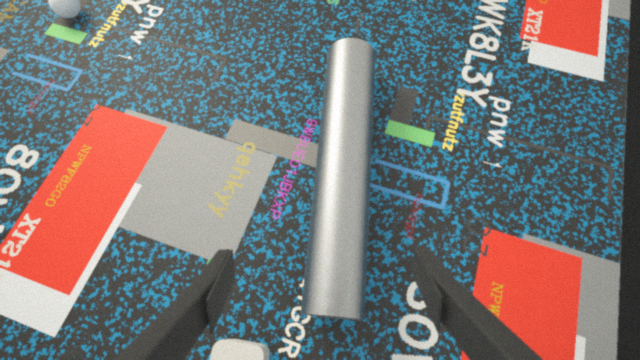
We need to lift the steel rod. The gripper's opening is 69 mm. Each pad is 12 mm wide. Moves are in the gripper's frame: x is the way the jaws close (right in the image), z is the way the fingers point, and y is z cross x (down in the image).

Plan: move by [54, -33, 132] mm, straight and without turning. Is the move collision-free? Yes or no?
No

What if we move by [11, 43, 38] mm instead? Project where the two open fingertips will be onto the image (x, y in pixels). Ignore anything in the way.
[278, 298] and [411, 296]

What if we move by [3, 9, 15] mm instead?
[250, 264] and [409, 262]

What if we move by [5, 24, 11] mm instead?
[255, 299] and [415, 298]
